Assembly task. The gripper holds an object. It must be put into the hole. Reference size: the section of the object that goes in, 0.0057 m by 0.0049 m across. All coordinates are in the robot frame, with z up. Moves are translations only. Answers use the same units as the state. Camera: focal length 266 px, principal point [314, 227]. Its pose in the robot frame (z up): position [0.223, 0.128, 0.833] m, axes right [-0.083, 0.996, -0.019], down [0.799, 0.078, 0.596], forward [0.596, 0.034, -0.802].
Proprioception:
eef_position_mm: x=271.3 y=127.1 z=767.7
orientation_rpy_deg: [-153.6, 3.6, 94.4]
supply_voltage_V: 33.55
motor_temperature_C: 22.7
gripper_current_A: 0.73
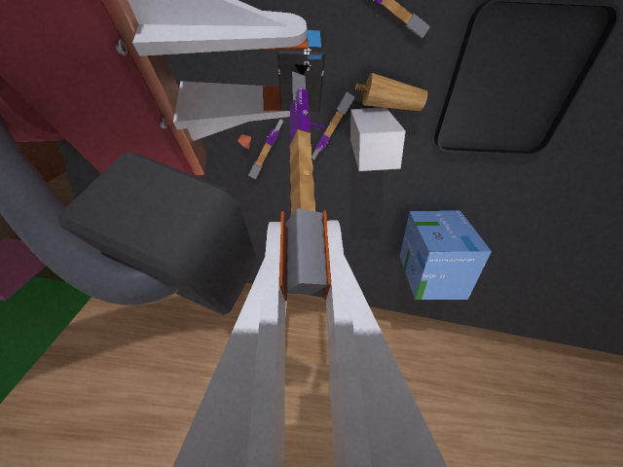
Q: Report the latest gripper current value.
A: 0.73 A
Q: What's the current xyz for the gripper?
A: x=271.3 y=127.1 z=767.7
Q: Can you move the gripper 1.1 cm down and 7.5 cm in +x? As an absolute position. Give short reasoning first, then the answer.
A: Now at x=271.3 y=127.1 z=767.7
Move by x=75.0 y=0.0 z=-11.0
x: 271.3 + 75.0 = 346.3
y: 127.1 + 0.0 = 127.1
z: 767.7 - 11.0 = 756.7
Answer: x=346.3 y=127.1 z=756.7
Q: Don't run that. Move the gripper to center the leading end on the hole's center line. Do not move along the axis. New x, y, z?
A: x=269.4 y=129.1 z=768.4
